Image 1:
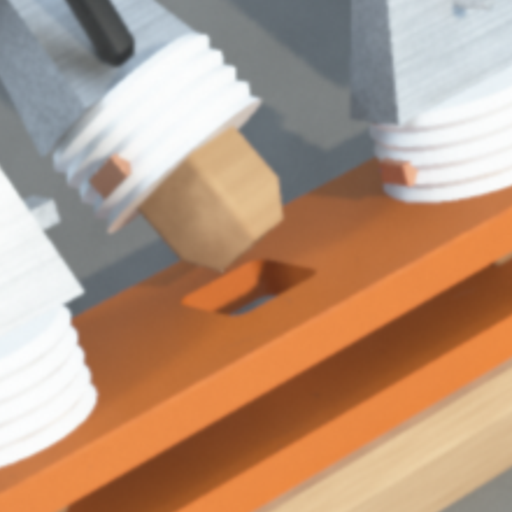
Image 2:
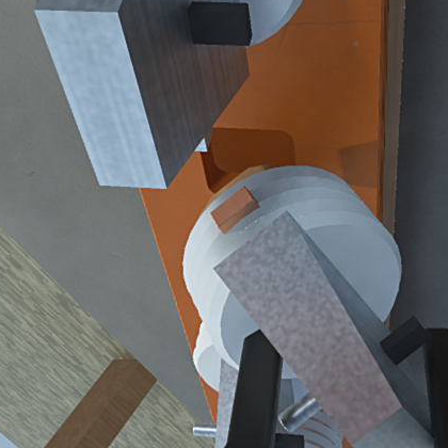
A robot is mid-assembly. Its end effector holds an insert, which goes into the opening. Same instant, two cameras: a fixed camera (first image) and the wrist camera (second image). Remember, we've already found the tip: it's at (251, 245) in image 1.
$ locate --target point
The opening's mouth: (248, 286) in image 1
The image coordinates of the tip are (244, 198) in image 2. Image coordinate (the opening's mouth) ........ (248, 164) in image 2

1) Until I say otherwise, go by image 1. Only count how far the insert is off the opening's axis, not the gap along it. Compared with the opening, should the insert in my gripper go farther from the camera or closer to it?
It should go closer to the camera.
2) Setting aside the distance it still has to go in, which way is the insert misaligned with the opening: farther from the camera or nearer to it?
Farther
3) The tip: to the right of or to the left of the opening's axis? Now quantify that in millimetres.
2 mm right
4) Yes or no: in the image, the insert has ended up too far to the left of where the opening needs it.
No
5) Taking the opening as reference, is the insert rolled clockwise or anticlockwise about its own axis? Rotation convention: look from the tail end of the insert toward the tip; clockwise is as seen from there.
Anticlockwise
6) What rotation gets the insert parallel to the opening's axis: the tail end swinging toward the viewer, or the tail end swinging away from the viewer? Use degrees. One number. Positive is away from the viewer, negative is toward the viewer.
-22.4
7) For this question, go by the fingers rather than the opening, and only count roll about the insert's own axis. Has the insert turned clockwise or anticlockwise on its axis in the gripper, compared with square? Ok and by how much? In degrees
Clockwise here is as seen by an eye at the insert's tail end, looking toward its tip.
28.6° anticlockwise
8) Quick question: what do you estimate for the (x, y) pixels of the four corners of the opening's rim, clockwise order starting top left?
(174, 302), (258, 257), (323, 270), (237, 318)
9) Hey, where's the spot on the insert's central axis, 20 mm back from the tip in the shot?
(159, 137)
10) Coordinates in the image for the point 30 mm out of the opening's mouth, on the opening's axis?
(190, 86)
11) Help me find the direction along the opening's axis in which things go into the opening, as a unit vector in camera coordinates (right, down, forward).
[0.30, 0.86, 0.42]
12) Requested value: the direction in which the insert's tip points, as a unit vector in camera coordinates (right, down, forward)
[0.65, 0.76, 0.00]
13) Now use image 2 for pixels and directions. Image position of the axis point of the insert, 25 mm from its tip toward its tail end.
(306, 294)
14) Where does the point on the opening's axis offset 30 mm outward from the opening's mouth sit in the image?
(210, 317)
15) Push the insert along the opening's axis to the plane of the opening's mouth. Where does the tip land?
(250, 175)
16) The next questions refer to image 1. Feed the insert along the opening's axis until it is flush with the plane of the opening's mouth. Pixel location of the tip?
(261, 279)
